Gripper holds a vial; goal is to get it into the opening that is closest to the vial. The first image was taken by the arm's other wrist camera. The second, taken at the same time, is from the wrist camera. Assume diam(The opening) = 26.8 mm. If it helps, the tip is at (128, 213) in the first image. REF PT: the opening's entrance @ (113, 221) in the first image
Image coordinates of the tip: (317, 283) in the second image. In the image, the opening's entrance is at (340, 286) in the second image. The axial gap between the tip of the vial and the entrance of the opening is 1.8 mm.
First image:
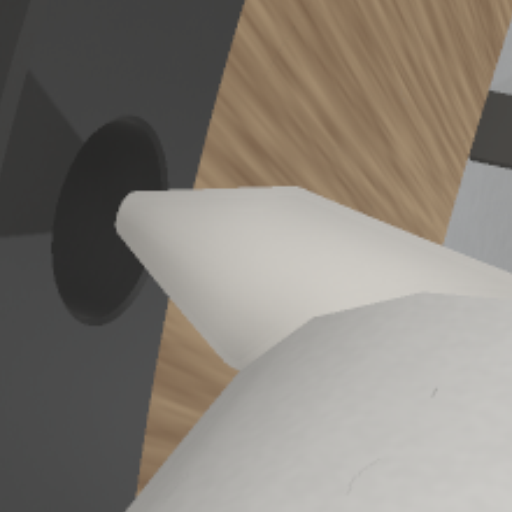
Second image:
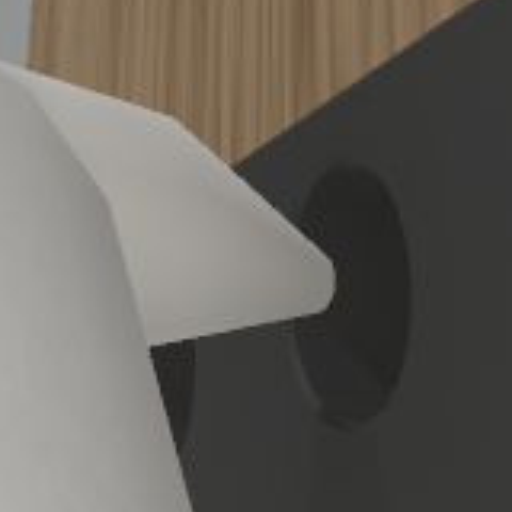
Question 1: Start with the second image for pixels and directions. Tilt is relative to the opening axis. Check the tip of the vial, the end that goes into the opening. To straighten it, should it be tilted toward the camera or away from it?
Toward the camera
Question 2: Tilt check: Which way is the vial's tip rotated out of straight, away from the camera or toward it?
The tip is rotated 7° away from the camera.
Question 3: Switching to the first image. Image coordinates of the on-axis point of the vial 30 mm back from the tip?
(318, 300)
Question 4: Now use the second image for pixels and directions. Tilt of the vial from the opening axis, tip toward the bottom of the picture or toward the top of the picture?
Down
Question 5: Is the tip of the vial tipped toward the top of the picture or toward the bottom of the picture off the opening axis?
Down
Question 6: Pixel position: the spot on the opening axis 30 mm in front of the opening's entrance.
(77, 242)
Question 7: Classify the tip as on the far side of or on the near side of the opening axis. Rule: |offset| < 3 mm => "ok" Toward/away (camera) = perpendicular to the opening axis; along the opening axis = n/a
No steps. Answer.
ok
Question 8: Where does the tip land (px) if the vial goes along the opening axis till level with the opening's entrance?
(333, 285)
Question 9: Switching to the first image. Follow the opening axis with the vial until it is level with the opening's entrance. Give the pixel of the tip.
(118, 210)
